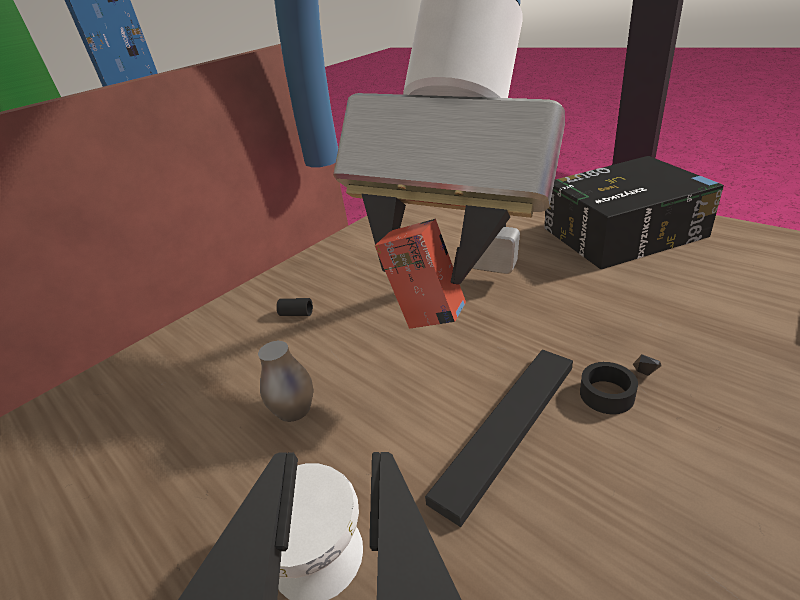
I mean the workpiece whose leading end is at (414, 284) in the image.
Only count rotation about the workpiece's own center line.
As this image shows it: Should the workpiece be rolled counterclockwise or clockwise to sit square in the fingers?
clockwise

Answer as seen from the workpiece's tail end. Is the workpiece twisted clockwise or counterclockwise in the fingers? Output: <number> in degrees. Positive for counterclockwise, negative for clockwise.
-22
